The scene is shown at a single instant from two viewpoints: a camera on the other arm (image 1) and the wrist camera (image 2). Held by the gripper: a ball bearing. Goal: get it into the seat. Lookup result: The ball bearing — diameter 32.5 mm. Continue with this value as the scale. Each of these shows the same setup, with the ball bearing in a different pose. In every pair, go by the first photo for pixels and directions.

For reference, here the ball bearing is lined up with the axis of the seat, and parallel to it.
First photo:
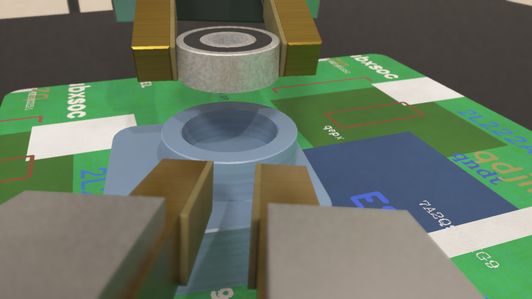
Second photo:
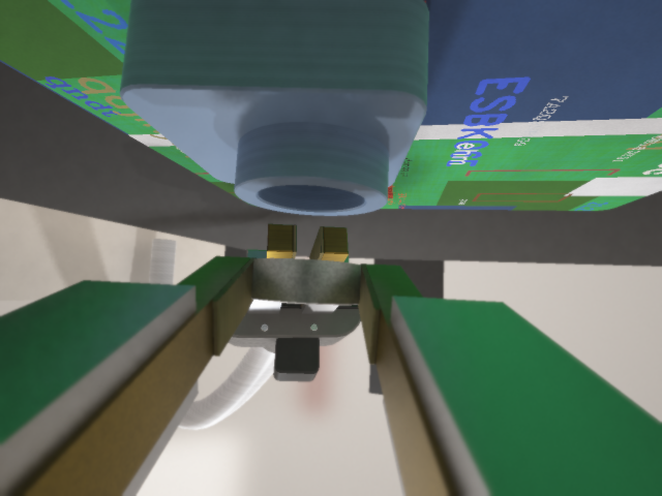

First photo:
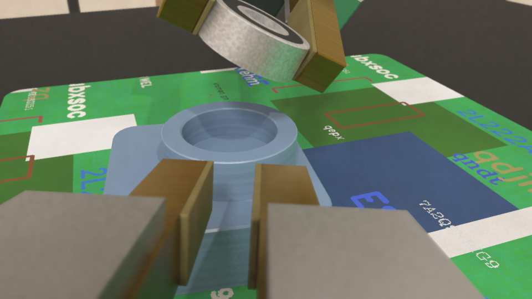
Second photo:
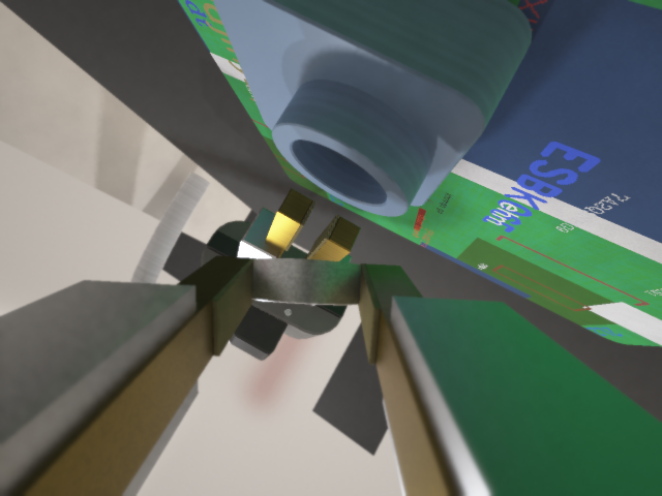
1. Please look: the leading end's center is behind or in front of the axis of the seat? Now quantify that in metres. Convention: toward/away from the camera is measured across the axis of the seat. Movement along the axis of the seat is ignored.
0.0034 m in front

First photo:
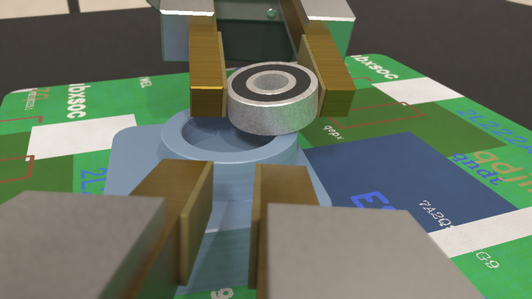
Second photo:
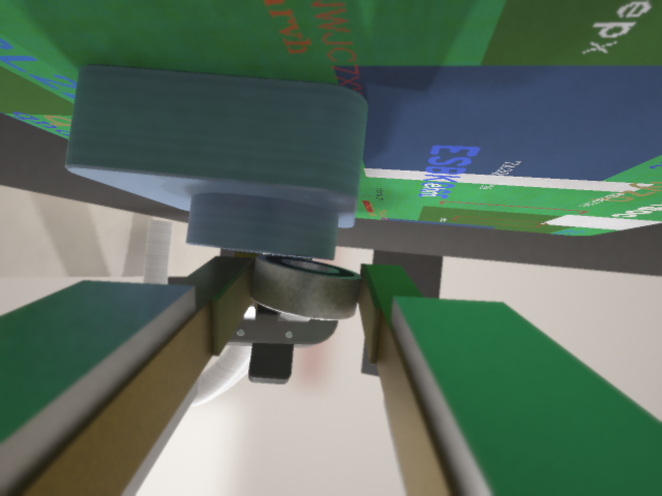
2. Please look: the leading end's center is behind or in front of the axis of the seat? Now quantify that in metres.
0.0096 m behind

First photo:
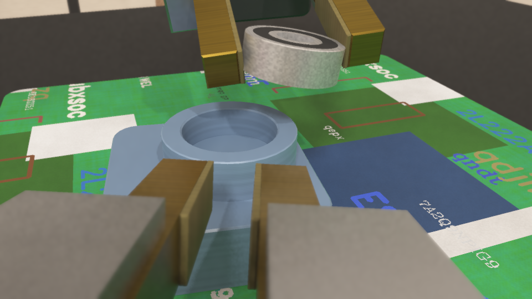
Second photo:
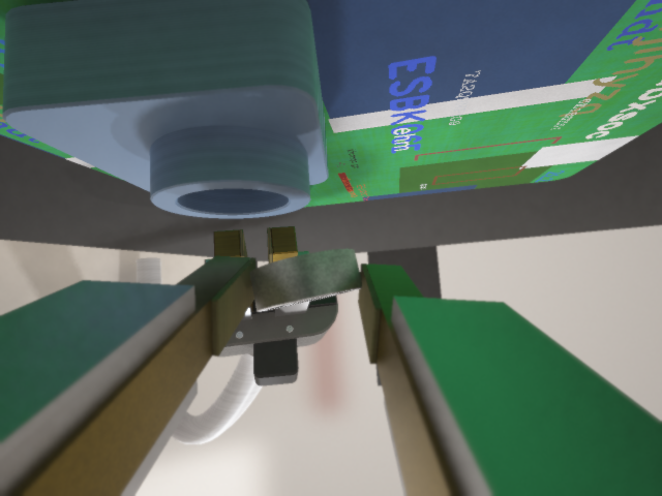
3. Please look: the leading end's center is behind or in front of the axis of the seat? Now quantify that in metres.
0.0025 m behind

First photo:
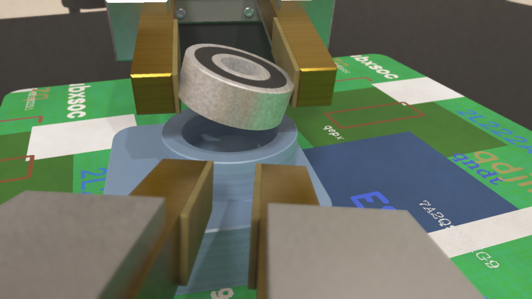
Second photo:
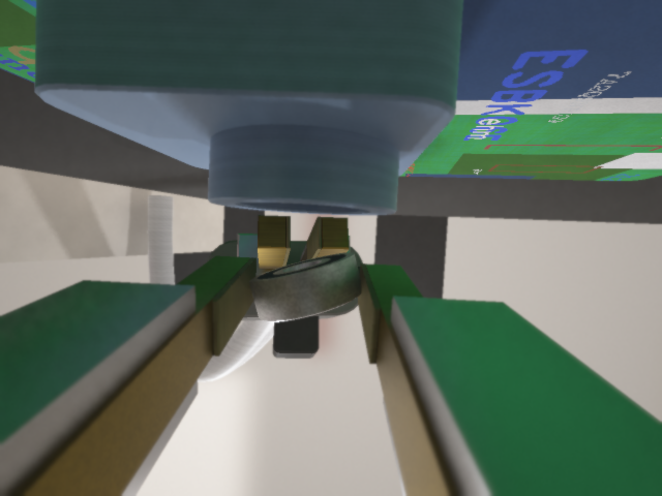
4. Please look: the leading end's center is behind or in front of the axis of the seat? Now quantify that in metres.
0.0154 m in front

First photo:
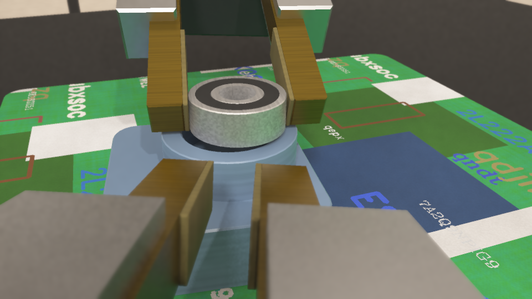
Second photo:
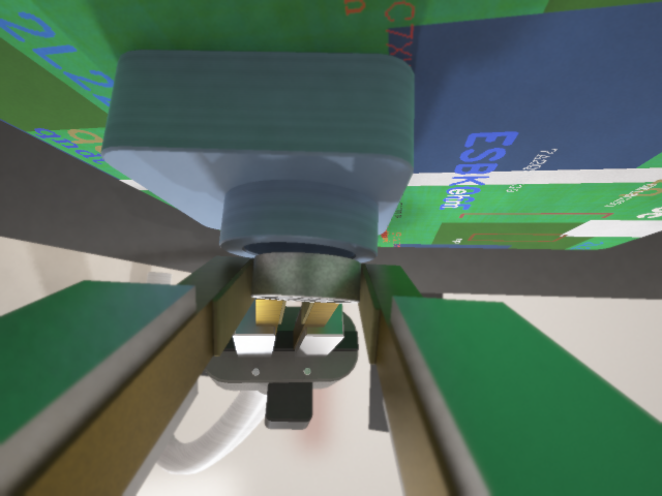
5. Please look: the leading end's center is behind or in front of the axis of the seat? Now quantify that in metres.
0.0017 m in front
